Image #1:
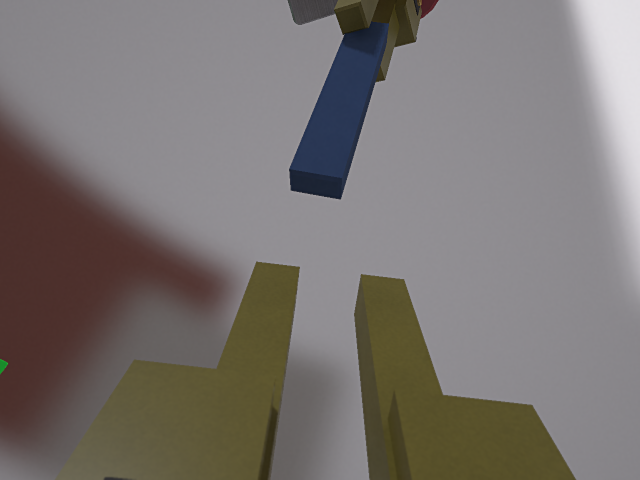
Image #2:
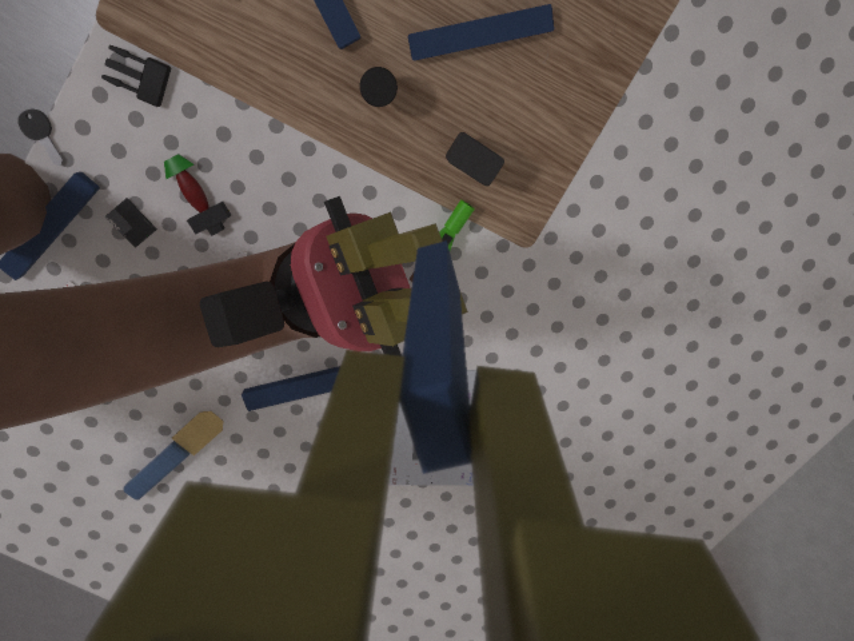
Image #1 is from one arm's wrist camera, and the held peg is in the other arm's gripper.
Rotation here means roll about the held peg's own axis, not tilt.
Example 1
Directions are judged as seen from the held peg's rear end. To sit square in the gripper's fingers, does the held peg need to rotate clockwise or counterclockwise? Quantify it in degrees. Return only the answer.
clockwise, 22°
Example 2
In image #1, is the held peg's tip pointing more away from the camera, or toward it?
toward
